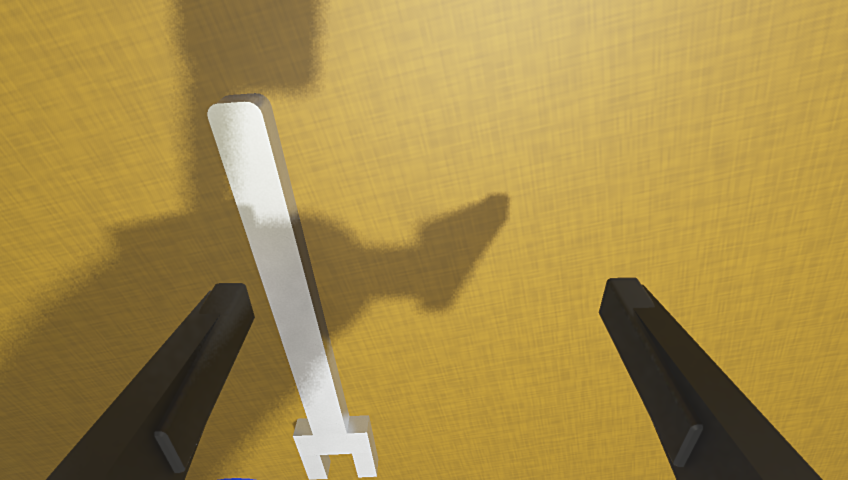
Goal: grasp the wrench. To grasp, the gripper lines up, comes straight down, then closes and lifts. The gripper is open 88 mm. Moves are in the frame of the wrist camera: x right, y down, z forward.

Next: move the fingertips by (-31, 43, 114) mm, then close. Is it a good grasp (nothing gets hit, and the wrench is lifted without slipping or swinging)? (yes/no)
yes

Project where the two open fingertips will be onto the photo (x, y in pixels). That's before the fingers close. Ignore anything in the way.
(277, 356) and (451, 353)

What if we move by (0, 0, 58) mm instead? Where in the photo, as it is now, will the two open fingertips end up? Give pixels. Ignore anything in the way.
(309, 280) and (541, 276)
